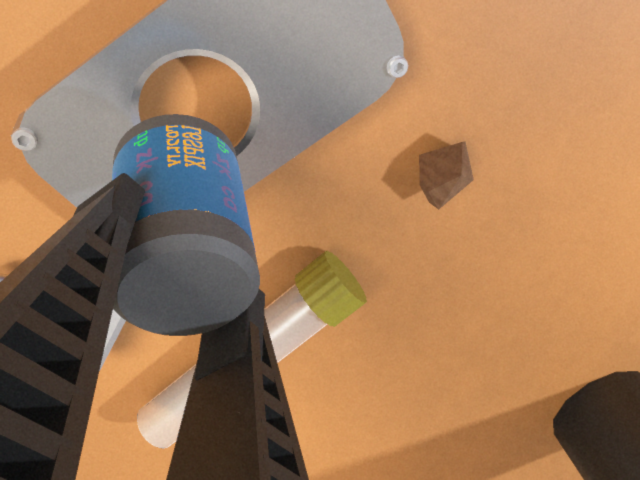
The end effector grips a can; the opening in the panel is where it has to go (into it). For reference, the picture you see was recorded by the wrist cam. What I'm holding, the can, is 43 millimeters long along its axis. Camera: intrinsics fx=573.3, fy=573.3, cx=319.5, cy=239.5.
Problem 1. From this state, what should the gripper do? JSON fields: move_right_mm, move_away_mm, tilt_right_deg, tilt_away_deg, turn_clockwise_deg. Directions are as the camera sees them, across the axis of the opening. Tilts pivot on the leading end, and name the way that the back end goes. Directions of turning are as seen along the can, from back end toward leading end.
{"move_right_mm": 7.0, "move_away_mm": -2.0, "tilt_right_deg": 2, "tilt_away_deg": -9, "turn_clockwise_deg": 0}
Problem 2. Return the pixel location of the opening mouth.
[197, 113]
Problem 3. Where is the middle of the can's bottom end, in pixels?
[176, 161]
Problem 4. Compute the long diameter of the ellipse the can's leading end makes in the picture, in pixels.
105 px
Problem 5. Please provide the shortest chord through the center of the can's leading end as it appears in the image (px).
83 px
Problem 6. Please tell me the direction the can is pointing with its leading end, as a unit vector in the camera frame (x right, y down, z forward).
[-0.22, -0.69, 0.69]
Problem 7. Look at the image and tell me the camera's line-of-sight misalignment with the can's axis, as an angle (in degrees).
36°
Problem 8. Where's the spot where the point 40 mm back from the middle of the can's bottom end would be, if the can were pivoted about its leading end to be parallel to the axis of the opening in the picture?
[187, 260]
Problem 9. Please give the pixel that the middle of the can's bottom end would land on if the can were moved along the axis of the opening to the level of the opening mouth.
[172, 122]
